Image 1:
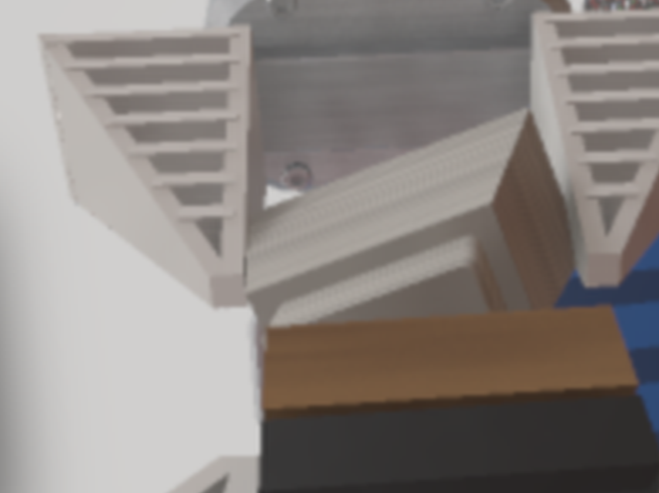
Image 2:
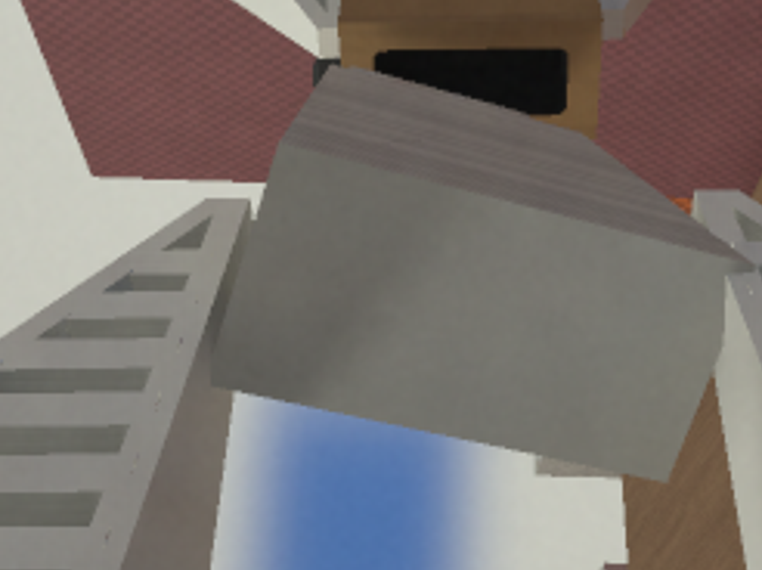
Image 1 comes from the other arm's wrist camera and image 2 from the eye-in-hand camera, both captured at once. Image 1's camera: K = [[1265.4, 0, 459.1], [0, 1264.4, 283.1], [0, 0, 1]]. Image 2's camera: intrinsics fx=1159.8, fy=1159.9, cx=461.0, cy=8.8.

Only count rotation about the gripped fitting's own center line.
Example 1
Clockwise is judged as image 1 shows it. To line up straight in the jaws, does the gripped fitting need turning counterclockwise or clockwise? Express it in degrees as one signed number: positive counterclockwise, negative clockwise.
-19
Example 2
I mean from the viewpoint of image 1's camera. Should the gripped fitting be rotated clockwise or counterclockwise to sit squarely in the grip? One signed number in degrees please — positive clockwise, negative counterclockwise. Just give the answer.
19
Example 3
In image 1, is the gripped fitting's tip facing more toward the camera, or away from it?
Toward
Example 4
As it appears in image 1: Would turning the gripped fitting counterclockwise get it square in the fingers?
No
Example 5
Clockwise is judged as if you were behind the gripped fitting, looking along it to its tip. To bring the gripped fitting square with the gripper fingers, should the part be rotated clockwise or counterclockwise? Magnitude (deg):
Counterclockwise, 19°
